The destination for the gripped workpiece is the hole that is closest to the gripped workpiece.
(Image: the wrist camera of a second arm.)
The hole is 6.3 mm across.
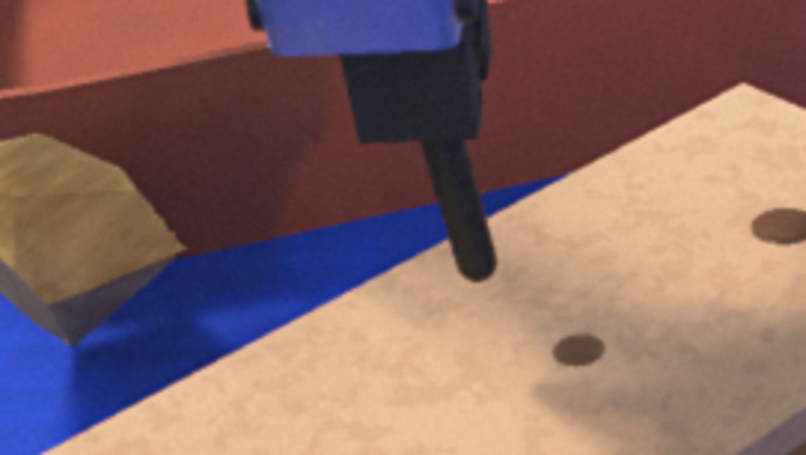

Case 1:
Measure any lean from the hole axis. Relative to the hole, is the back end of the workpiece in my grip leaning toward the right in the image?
No

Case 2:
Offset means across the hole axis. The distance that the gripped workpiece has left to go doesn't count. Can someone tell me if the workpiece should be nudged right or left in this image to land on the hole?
It should be nudged right.
